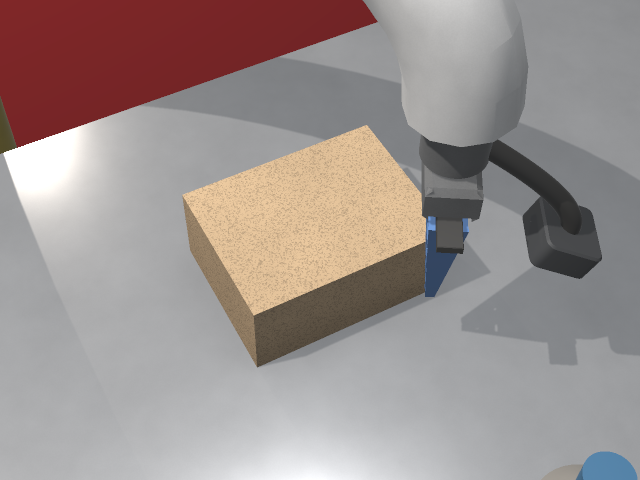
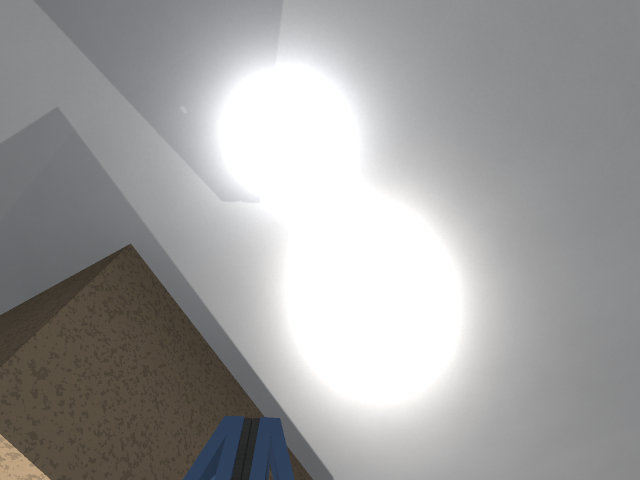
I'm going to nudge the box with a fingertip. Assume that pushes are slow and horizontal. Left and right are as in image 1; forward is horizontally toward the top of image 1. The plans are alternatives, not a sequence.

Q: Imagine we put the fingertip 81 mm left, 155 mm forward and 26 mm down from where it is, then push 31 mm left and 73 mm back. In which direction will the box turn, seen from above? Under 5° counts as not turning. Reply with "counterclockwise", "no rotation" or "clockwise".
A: counterclockwise

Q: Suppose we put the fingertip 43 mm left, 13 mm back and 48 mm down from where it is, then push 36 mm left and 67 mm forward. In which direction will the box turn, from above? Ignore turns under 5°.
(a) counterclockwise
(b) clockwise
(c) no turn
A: c

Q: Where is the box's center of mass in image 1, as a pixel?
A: (314, 241)

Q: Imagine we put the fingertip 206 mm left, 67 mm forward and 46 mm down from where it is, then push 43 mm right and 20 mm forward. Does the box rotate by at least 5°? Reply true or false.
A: true

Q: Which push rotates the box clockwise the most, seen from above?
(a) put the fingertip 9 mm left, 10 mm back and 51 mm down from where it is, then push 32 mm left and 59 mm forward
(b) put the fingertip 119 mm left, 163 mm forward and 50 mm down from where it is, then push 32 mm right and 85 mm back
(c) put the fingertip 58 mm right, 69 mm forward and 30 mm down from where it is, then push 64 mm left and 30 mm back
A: (c)
